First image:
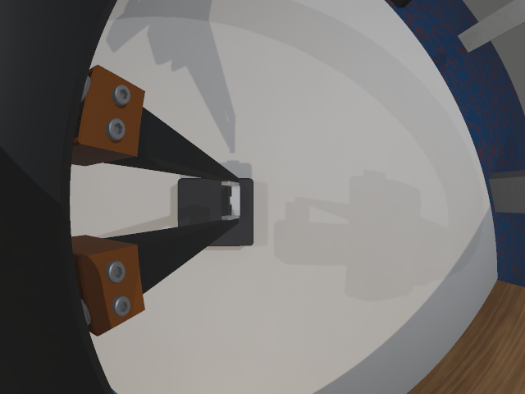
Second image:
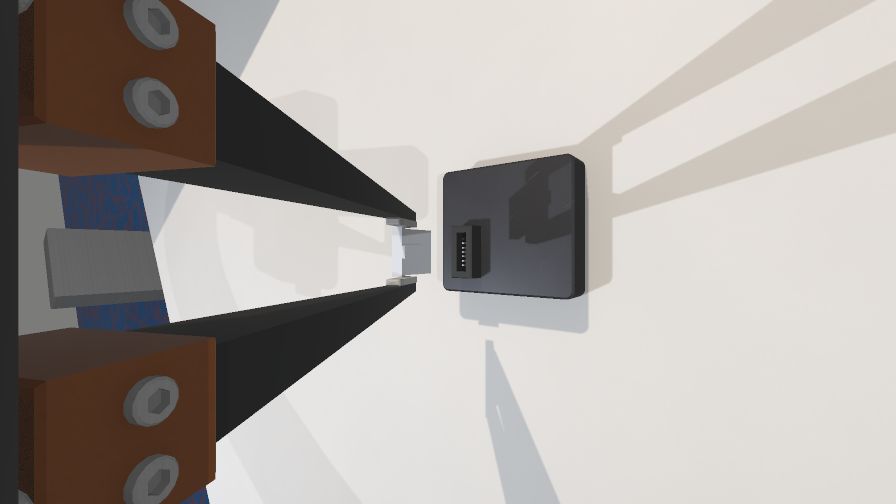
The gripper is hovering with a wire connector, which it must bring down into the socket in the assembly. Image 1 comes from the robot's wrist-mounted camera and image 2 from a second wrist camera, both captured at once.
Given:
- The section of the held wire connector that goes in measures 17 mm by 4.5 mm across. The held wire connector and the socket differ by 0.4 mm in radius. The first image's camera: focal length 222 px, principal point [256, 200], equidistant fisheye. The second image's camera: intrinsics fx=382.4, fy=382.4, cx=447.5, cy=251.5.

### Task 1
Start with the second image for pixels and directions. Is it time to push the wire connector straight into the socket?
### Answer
Yes. It's lined up and straight, so push it straight in.
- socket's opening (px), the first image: [233, 200]
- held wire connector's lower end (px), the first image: [234, 200]
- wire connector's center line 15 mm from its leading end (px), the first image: [235, 200]
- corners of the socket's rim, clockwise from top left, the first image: [230, 189], [237, 189], [237, 211], [230, 211]
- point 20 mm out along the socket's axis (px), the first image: [234, 200]
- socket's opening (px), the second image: [460, 252]
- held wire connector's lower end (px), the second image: [427, 252]
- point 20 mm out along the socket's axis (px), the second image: [433, 252]
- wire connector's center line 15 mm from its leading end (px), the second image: [401, 252]
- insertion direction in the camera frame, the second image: [0.60, 0.00, 0.80]
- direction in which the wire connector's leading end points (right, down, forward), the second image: [0.60, 0.00, 0.80]
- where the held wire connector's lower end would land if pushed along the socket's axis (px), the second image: [460, 252]
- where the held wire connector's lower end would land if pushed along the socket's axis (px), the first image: [233, 200]
